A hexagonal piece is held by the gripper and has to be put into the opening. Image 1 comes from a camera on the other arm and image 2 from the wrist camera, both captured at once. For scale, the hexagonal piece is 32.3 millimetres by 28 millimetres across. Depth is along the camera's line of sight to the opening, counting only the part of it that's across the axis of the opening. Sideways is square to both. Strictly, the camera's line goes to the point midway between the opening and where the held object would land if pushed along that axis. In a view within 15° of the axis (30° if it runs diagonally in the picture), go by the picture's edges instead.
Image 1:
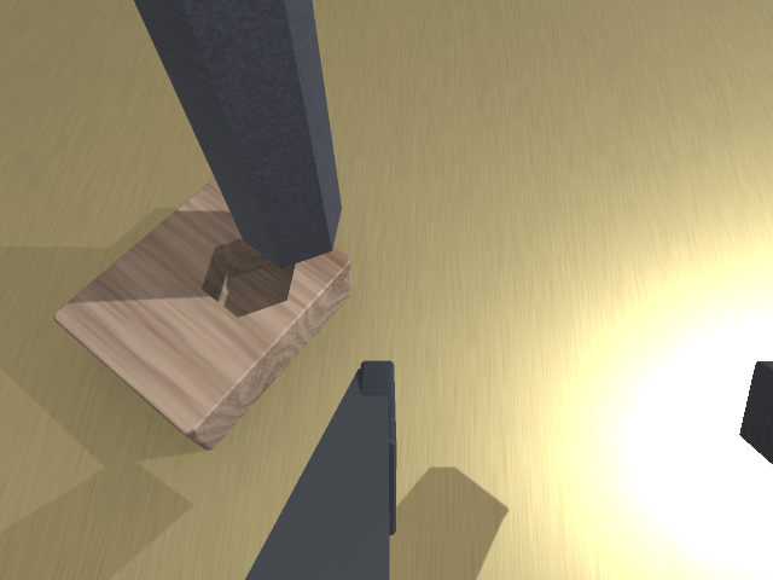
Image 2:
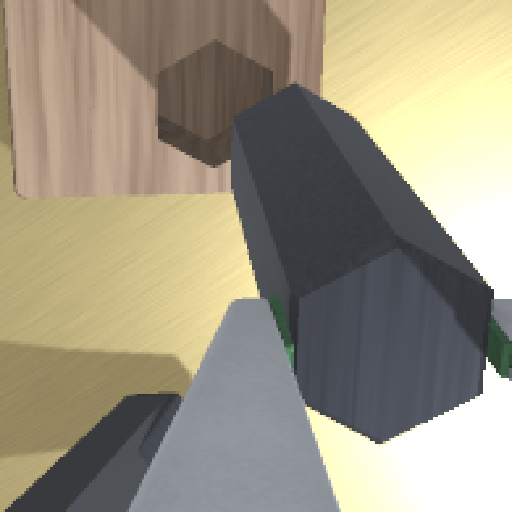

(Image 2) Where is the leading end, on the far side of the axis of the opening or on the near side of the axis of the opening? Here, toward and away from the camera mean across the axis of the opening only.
far side
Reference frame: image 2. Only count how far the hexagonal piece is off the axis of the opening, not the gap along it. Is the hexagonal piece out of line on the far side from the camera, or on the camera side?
On the far side from the camera, 12.4 mm.
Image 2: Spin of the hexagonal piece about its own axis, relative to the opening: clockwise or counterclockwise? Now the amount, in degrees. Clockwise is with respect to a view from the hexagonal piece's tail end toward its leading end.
1° clockwise
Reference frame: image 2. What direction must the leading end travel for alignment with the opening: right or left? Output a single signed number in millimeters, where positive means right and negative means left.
-12.9
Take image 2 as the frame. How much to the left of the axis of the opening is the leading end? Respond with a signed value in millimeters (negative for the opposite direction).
-12.9
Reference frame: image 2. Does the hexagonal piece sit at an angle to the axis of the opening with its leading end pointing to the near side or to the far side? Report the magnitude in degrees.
3° to the far side
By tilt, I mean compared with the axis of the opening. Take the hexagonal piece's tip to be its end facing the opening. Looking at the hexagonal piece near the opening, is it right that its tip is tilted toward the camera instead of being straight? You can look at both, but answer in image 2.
No
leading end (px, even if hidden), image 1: [294, 226]
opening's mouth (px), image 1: [250, 273]
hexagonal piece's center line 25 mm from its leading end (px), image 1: [279, 174]
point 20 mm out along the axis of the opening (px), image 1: [237, 241]
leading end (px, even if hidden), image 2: [291, 149]
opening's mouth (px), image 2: [214, 105]
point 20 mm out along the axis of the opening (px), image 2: [222, 130]
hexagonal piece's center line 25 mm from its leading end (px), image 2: [307, 182]
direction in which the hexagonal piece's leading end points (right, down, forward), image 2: [0.00, -0.30, 0.95]
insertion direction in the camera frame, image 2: [-0.02, -0.35, 0.94]
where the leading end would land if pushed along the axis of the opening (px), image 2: [282, 130]
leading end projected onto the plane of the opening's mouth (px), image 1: [299, 250]
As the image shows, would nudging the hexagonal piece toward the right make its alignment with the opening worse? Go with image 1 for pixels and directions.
Yes
